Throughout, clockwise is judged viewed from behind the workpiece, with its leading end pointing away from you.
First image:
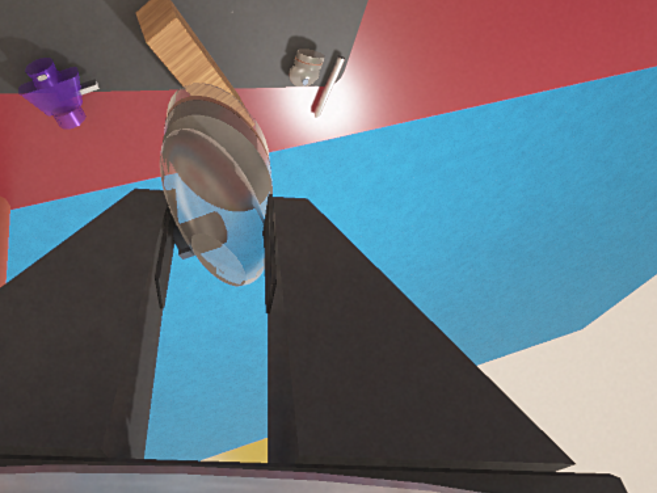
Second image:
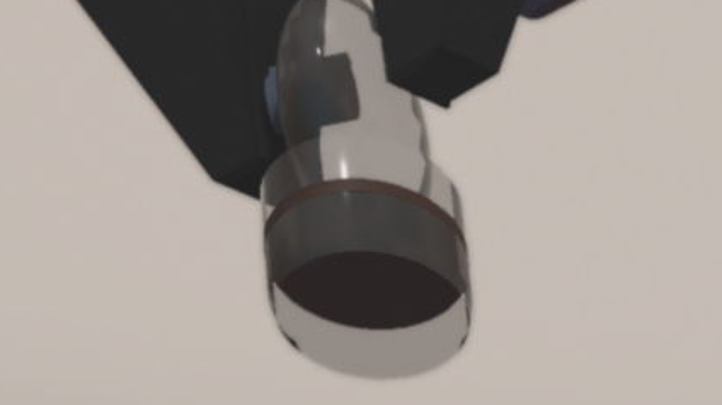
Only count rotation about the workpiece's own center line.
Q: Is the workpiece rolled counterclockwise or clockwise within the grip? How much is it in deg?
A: Counterclockwise, 29°
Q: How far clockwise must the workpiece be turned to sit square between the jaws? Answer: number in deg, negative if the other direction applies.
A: +29
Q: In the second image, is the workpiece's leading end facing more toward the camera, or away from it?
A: Toward
